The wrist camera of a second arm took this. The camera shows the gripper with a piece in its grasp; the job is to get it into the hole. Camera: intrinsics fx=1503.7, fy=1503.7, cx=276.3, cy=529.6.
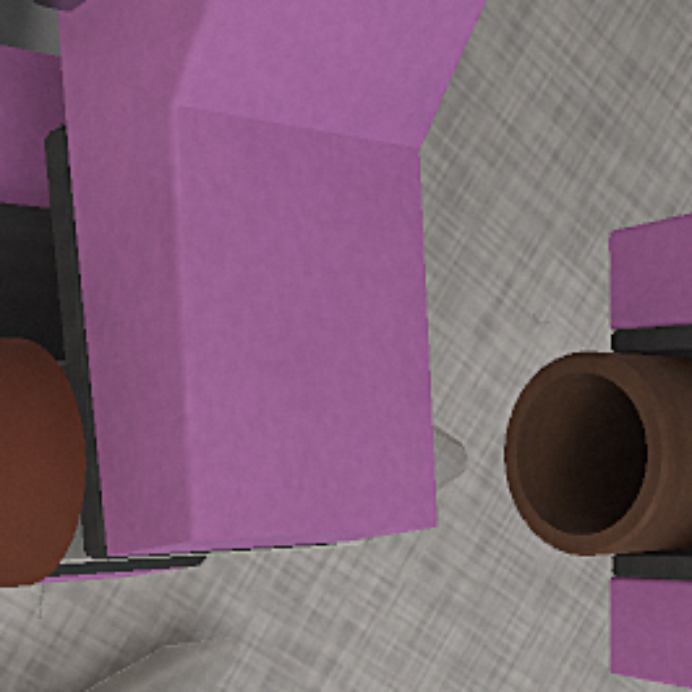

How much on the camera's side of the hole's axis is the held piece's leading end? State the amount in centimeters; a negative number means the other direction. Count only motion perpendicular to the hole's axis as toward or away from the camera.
0.0

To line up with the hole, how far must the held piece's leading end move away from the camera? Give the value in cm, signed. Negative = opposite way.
0.0

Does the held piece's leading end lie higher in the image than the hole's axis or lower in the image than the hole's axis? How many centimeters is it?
0.0 cm

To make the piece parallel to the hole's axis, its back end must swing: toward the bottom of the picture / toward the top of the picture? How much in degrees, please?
0°

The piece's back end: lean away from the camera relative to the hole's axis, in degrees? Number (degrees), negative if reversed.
0

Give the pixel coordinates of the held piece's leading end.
(452, 459)

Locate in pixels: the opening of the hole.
(579, 454)

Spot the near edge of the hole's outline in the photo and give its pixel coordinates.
(647, 453)

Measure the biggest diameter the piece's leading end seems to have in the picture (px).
40 px

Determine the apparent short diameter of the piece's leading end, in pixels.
30 px

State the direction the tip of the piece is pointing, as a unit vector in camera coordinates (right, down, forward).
[0.76, -0.04, 0.65]

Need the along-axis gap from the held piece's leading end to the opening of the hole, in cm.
1.5 cm

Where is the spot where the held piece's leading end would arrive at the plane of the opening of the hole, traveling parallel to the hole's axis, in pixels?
(579, 457)
